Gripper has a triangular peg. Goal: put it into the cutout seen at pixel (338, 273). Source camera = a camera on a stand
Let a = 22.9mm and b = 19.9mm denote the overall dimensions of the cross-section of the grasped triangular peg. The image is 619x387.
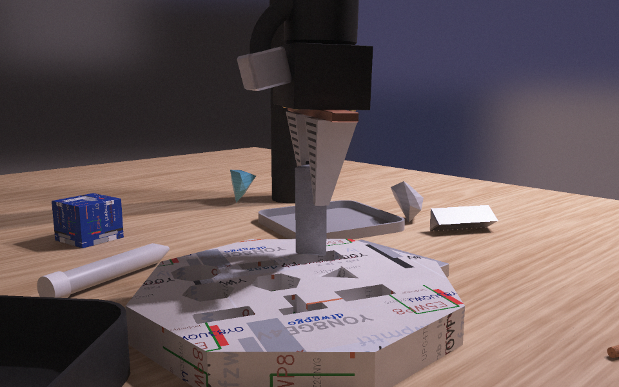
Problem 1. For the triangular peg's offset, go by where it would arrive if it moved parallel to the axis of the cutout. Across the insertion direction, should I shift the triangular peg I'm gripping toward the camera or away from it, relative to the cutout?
I should shift it toward the camera.

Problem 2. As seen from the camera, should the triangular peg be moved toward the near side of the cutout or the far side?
near

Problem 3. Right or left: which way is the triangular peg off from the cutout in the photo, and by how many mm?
Left, 18 mm

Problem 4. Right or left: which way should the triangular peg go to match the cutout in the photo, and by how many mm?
Right, 18 mm
